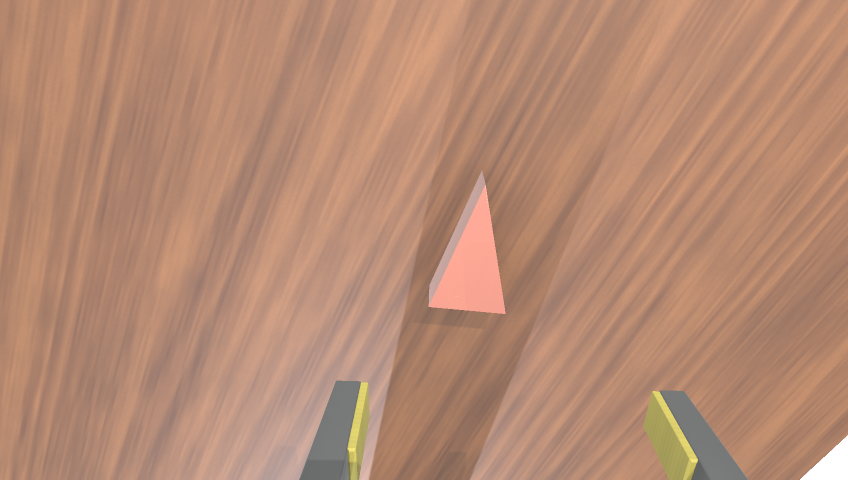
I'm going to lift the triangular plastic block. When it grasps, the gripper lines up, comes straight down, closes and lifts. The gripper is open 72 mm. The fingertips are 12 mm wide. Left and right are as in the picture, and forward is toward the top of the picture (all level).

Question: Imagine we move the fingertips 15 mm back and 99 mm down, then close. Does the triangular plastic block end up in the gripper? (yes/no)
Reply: no

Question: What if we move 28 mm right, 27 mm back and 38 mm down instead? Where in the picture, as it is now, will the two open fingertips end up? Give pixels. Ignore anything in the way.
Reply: (465, 387) and (674, 393)

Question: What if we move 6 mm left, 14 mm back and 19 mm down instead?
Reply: (359, 392) and (597, 399)
